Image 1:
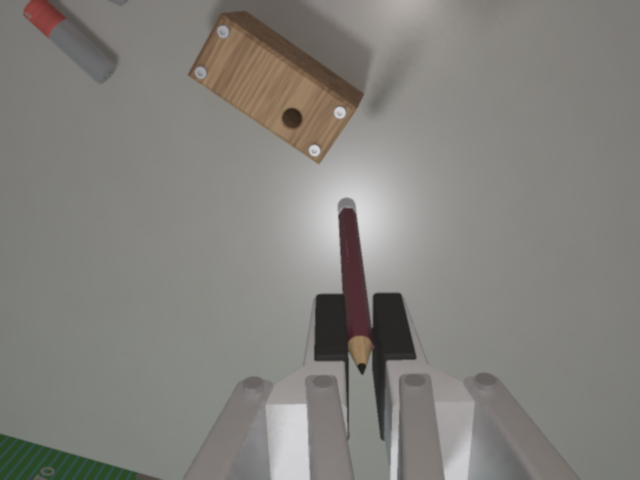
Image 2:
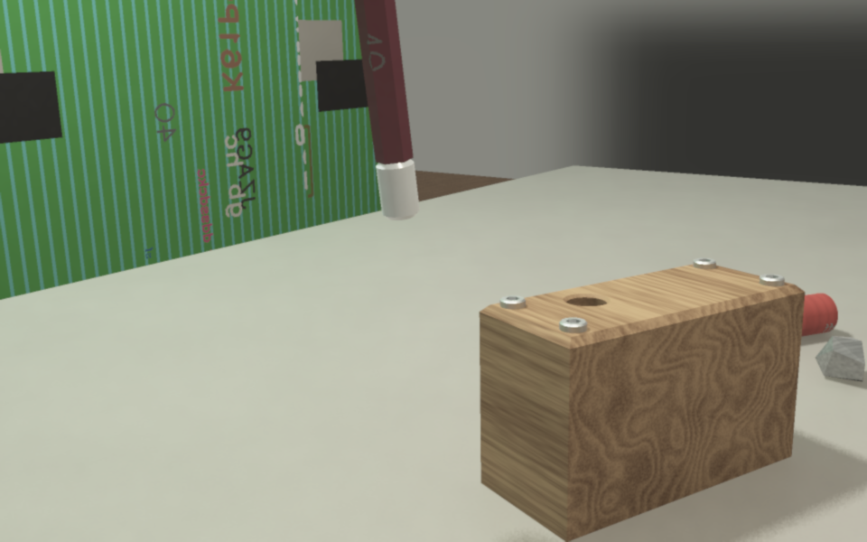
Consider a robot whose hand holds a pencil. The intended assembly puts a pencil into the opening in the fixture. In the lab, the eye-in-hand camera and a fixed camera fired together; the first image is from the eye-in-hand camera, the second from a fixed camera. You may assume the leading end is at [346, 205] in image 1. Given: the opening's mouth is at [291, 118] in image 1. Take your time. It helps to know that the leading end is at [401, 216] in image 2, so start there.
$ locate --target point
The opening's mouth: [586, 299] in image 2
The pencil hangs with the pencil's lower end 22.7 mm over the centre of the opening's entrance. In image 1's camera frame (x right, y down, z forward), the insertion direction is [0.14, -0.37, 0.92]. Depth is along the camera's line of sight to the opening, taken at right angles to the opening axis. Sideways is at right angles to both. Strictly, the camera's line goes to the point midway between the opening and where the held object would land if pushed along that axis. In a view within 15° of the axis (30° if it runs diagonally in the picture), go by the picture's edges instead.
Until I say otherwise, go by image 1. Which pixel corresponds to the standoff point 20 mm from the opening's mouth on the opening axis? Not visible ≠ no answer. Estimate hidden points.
[283, 127]
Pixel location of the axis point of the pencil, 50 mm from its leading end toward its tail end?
[351, 253]
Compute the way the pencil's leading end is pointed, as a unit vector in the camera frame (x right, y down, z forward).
[0.01, -0.40, 0.92]
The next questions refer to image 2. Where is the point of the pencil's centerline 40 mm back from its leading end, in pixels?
[377, 24]
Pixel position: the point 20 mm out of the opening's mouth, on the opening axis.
[588, 214]
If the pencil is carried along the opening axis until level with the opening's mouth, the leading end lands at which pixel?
[404, 317]
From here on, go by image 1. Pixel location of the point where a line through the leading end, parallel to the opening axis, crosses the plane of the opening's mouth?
[351, 190]
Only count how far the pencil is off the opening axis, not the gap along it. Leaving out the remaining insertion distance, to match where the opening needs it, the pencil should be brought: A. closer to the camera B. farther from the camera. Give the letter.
A
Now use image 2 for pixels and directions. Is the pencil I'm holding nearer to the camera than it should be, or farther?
It's nearer than it should be.
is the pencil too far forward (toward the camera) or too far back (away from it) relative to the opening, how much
too far forward, 14.0 mm
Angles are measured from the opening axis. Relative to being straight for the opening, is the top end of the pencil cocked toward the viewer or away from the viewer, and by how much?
Toward the viewer, 6°
